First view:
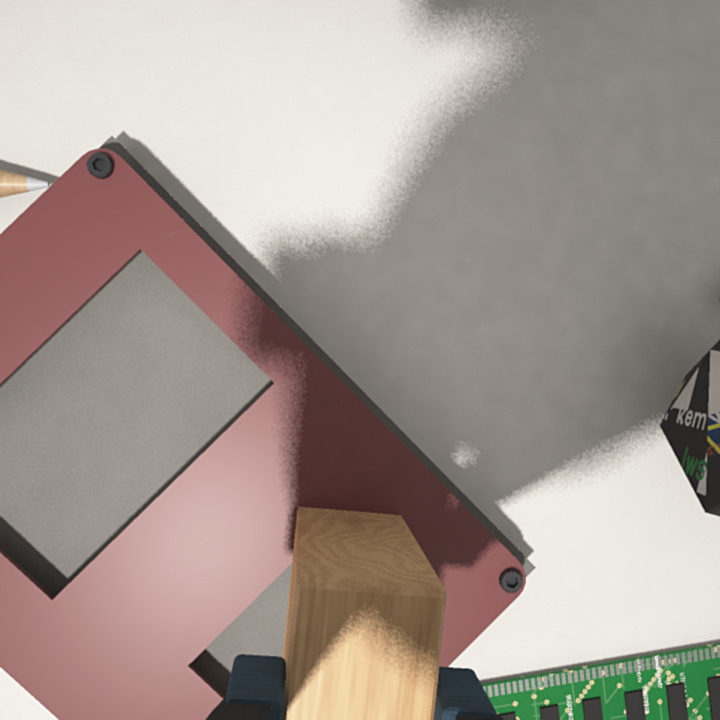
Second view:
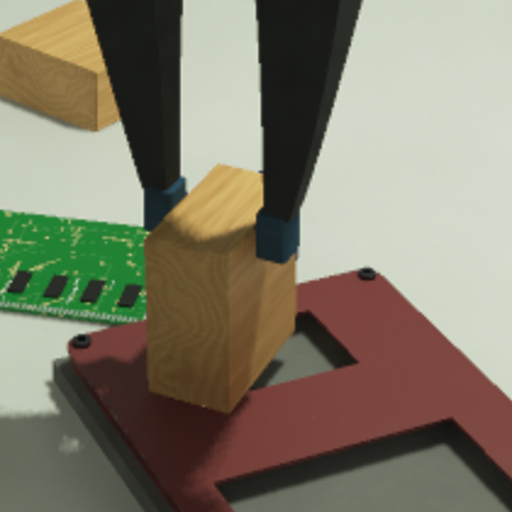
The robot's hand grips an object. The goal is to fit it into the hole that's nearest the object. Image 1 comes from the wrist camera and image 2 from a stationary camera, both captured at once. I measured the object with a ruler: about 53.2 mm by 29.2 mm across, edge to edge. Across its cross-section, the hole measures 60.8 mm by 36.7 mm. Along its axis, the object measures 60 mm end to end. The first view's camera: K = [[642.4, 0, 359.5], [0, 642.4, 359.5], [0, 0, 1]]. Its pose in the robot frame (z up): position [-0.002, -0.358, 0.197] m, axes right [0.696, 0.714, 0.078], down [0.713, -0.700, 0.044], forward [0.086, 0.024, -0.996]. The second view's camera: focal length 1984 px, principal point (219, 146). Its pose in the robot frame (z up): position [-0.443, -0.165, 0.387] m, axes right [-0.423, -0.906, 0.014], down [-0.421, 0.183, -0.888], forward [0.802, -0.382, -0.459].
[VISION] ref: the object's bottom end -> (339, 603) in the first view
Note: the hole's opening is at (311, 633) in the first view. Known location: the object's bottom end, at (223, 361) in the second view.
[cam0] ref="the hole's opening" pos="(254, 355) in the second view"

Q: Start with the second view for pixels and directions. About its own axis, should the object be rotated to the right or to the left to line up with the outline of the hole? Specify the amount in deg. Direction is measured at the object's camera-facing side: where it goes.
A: 40° left
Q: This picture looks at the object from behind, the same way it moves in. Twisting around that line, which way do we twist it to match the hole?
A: Clockwise.
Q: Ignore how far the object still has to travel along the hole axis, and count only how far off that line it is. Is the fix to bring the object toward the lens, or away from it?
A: Away from the lens, 5.7 mm.
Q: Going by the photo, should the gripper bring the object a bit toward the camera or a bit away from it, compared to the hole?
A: A bit away from the camera, 5.7 mm.
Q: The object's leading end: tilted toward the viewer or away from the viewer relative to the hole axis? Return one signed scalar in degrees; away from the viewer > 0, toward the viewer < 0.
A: 1
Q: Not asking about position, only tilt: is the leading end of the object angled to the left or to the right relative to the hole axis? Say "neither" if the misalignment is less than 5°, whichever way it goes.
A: neither
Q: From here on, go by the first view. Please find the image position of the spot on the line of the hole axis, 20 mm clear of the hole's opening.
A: (311, 670)
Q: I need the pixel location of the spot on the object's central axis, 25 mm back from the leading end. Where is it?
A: (345, 644)
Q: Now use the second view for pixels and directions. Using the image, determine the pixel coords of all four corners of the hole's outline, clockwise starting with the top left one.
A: (150, 348), (309, 309), (359, 363), (195, 405)
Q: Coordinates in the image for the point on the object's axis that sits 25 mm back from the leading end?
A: (223, 298)
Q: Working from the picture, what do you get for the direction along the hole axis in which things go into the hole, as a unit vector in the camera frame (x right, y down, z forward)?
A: [-0.01, 0.89, 0.46]
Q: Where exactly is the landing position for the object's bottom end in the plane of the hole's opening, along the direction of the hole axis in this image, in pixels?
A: (223, 364)
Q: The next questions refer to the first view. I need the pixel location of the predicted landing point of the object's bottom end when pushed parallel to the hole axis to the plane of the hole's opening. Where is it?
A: (339, 602)
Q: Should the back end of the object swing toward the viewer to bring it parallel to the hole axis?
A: No
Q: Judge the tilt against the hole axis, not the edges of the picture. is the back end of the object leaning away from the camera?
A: no
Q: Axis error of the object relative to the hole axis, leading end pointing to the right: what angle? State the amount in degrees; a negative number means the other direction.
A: -1
